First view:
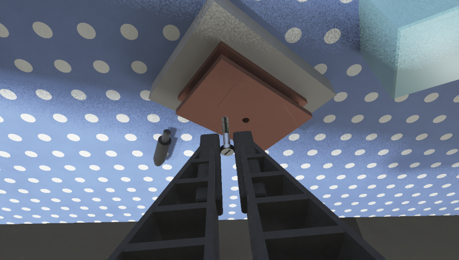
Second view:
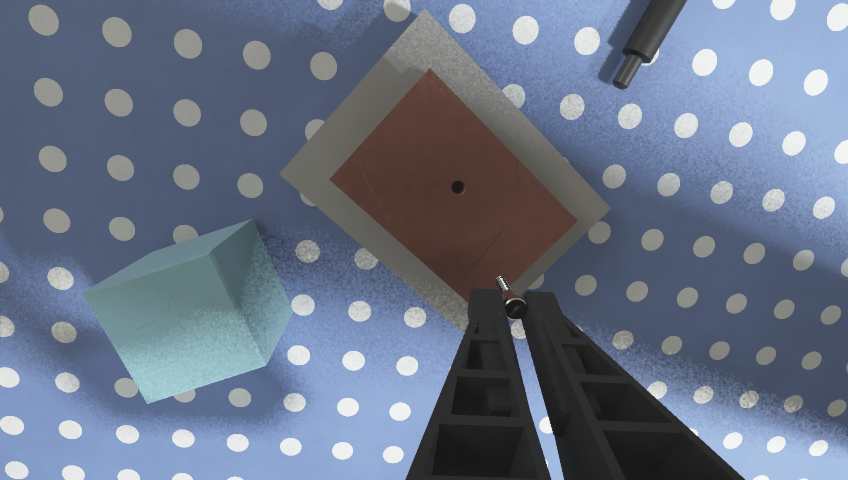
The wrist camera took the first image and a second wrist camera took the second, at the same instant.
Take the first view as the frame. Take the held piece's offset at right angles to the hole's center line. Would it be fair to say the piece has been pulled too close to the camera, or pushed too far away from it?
pulled
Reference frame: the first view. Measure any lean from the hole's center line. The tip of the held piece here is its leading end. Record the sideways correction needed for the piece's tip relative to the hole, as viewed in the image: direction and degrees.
Right, 2°
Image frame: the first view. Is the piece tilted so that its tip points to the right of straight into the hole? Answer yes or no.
no
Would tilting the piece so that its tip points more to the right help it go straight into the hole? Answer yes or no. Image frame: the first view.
yes
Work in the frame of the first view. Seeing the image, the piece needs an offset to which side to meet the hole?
The right
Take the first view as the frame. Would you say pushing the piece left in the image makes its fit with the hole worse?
Yes
